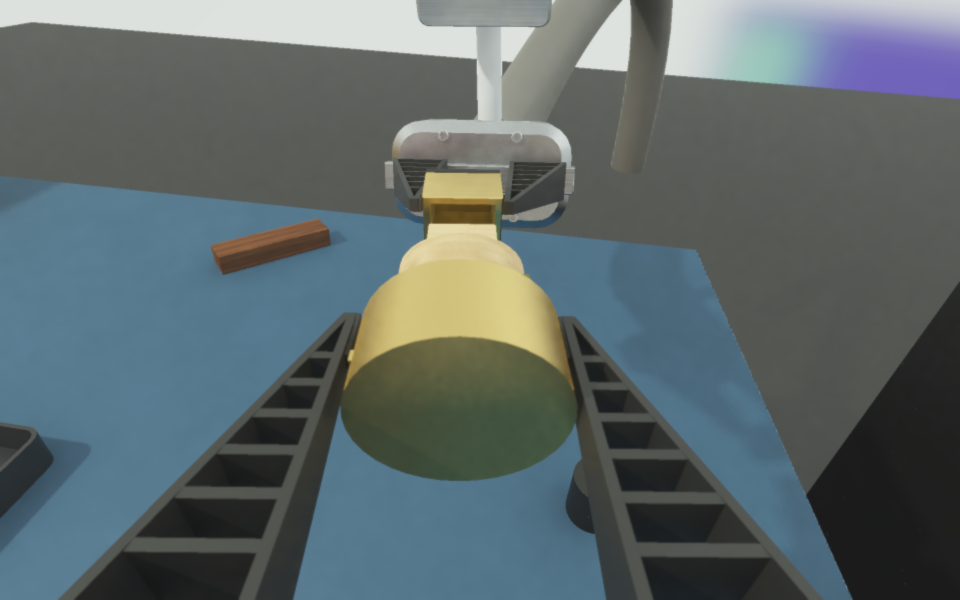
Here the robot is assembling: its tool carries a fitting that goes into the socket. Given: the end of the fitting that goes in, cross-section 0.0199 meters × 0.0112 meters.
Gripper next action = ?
It's lined up and straight, so push it straight in.
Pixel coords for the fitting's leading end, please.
[462, 239]
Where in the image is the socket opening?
[462, 220]
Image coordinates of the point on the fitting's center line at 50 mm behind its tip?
[460, 350]
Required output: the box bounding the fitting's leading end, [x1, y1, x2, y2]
[430, 223, 493, 254]
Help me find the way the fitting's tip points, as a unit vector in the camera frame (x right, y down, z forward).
[-0.01, -0.60, 0.80]
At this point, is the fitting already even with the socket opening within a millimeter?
no
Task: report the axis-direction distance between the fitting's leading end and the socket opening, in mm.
11.8 mm
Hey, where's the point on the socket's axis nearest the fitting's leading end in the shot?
[462, 239]
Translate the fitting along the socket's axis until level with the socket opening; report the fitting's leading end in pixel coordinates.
[462, 221]
